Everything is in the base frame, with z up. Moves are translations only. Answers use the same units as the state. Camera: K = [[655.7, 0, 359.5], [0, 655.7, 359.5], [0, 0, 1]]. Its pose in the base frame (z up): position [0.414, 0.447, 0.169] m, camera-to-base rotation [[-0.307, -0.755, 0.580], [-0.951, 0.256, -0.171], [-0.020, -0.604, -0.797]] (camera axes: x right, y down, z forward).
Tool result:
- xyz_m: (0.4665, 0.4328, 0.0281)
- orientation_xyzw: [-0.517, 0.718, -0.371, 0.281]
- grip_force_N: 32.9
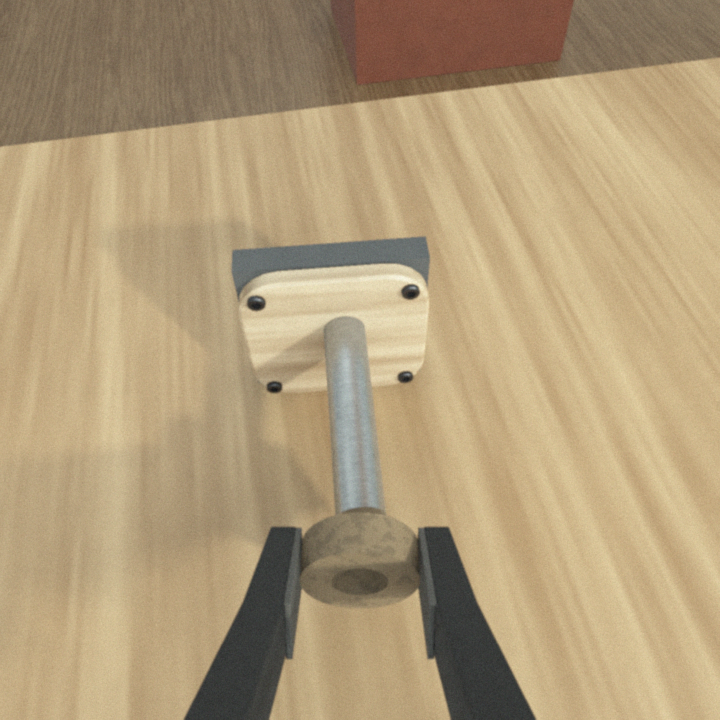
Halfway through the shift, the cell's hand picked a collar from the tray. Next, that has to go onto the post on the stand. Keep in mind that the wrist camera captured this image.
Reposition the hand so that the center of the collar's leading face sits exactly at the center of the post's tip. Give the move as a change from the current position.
(0.0054, -0.0020, 0.0001)
